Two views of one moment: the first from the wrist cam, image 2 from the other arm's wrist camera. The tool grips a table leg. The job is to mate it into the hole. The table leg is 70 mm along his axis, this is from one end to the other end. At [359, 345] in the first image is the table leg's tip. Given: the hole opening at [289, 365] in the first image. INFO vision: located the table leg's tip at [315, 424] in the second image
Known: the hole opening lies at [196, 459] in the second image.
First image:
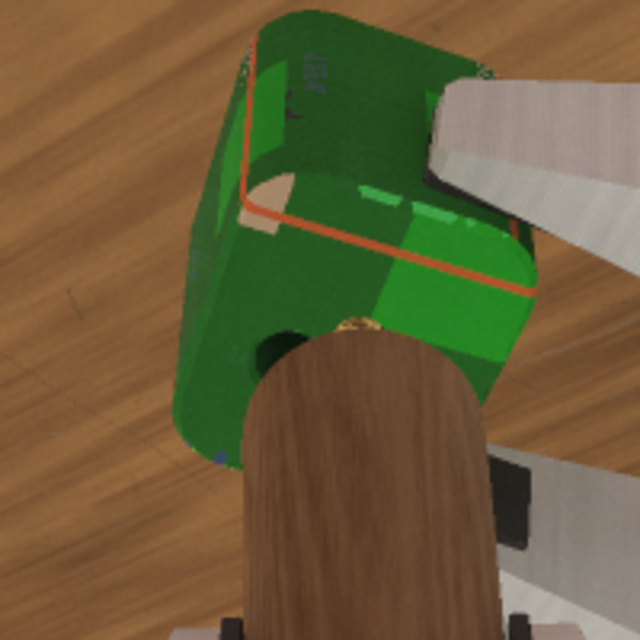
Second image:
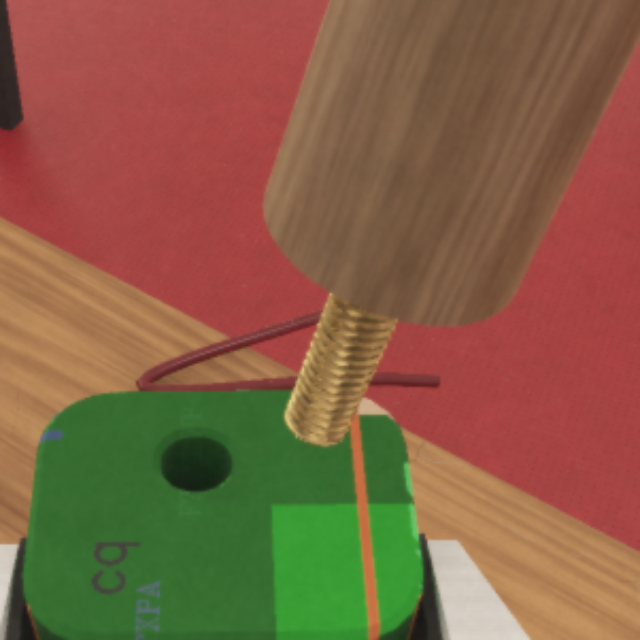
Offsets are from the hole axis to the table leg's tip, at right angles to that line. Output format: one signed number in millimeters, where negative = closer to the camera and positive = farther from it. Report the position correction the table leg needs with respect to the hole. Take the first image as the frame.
9

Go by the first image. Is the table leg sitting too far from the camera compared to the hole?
No

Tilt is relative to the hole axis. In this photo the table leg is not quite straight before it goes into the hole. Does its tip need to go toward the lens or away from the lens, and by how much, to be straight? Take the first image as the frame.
Toward the lens, 14°

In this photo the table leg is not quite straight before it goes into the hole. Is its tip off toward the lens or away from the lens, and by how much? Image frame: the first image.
Away from the lens, 14°

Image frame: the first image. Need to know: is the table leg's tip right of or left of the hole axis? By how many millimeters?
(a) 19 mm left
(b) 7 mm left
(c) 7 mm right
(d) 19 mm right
c

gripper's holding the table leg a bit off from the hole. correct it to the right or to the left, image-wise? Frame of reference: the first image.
to the left
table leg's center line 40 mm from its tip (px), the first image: [370, 571]
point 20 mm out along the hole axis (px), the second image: [188, 298]
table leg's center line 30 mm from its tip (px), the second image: [446, 105]
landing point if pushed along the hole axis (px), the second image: [309, 486]
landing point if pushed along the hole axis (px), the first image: [359, 288]
